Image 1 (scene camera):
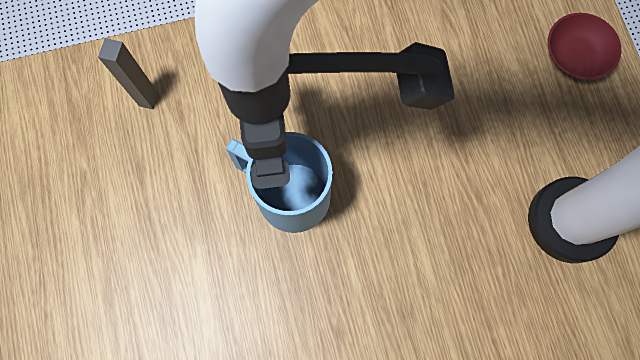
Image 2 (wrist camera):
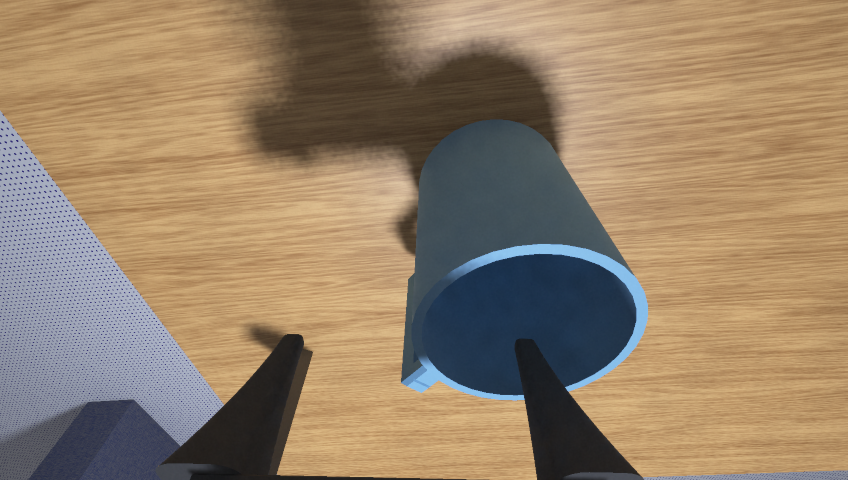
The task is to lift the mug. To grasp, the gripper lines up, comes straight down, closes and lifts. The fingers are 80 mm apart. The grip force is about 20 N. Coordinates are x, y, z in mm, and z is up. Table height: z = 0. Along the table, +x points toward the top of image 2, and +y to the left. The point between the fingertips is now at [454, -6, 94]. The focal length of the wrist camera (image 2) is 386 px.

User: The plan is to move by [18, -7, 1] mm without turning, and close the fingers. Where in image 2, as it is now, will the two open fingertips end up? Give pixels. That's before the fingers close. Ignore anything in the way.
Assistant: [313, 308] and [542, 313]

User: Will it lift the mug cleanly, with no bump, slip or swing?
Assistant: Yes.
